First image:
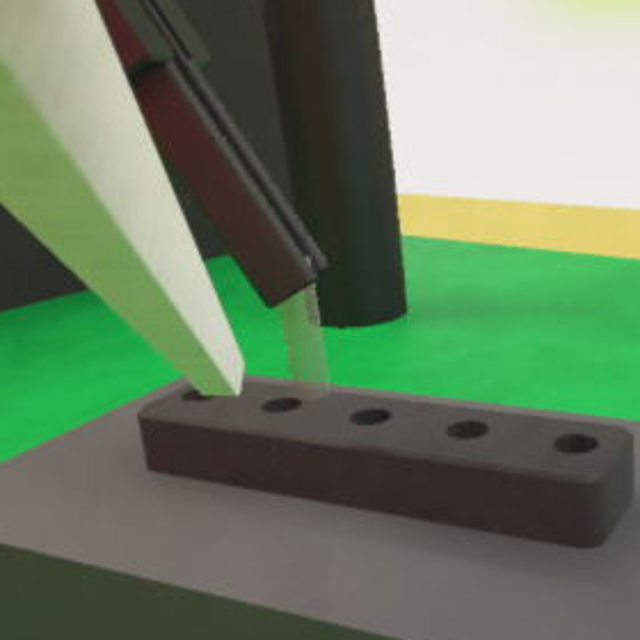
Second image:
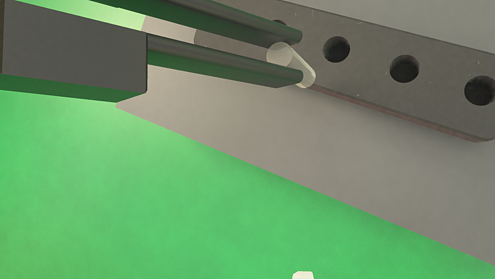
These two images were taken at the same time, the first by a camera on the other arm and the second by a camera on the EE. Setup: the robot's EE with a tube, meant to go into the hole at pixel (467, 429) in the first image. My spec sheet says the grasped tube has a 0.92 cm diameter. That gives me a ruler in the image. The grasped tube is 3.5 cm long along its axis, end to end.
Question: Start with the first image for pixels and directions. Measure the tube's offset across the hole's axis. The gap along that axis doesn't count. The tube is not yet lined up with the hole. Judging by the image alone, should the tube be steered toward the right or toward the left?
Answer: Toward the right
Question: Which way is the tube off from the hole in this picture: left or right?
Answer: left
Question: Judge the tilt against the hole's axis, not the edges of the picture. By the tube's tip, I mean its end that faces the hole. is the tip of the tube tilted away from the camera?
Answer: no
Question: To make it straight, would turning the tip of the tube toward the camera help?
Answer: No
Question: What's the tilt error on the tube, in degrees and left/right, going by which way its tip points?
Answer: 2° right
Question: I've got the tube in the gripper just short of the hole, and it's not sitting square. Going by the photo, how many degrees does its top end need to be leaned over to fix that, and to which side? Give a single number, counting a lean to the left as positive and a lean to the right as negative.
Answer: -2°
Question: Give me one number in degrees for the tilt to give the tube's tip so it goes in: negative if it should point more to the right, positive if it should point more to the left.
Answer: +2°
